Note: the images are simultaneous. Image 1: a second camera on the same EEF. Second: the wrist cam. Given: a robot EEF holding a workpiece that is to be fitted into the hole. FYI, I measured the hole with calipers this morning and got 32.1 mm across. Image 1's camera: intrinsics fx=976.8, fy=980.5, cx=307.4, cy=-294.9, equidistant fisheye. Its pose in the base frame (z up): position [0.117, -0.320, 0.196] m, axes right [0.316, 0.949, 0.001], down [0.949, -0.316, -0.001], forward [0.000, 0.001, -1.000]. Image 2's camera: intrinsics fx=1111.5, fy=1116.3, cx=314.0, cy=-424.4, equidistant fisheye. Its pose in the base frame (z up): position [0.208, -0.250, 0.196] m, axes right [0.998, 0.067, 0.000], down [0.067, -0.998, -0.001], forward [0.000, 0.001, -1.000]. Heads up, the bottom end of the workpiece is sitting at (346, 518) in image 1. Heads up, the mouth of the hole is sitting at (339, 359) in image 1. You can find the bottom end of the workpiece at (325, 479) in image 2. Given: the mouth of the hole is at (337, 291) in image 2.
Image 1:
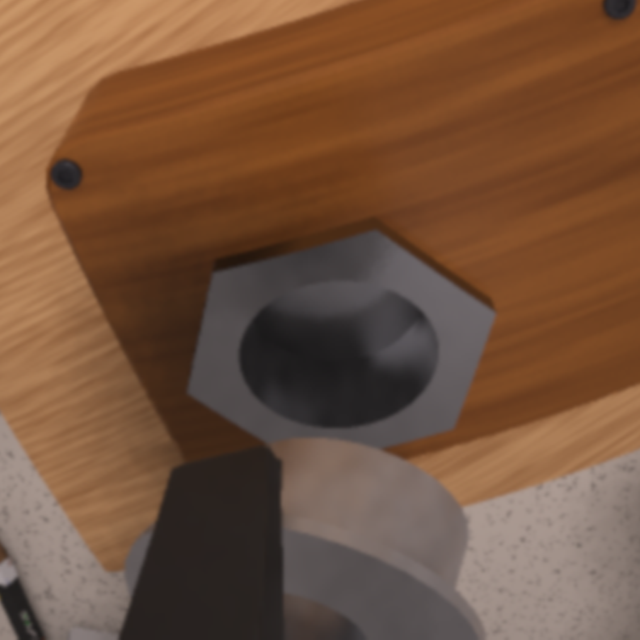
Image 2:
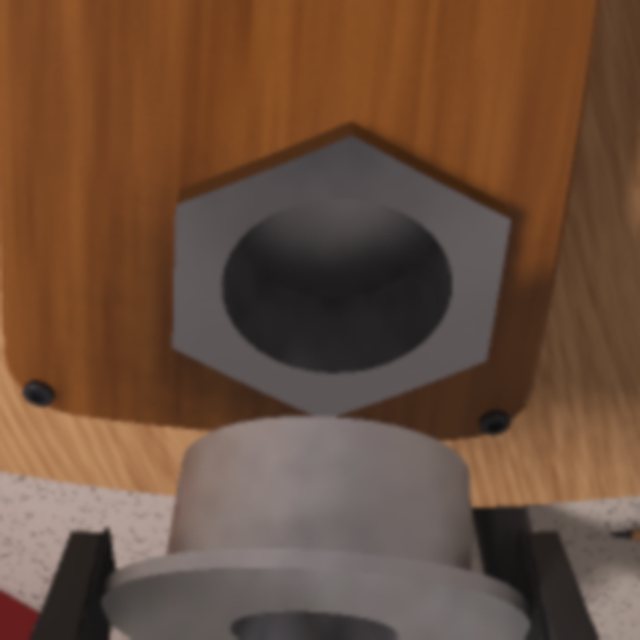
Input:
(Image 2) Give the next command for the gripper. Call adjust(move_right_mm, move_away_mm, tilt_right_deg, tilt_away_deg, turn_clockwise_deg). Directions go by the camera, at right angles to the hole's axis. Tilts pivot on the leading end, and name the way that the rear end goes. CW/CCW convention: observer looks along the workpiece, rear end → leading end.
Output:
adjust(2.0, 0.6, 4, -18, 0)

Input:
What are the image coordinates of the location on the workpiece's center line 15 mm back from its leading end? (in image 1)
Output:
(309, 602)

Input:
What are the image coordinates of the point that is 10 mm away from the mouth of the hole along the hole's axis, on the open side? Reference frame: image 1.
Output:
(341, 396)

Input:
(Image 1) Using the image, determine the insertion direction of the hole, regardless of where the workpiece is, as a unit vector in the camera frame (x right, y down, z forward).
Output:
[0.00, 0.00, 1.00]

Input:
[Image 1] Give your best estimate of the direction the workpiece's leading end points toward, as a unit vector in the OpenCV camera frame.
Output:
[0.31, -0.06, 0.95]

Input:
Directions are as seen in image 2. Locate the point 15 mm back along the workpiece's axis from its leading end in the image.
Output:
(316, 596)

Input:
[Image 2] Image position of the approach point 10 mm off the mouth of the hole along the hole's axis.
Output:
(338, 333)

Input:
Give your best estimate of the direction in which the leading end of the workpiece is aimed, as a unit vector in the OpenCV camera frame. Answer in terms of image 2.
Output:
[0.06, -0.31, 0.95]

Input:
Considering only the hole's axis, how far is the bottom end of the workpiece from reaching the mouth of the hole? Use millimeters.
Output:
38.7 mm

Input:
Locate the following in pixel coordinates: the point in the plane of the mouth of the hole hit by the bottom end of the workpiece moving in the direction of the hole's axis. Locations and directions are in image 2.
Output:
(323, 288)

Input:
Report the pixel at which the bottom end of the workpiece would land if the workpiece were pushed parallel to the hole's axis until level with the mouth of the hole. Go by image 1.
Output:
(338, 349)

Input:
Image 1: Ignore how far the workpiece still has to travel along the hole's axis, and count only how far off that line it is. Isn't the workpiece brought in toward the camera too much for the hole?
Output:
Yes

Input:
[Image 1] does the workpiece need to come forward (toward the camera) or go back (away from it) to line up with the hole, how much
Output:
back, 2.1 mm
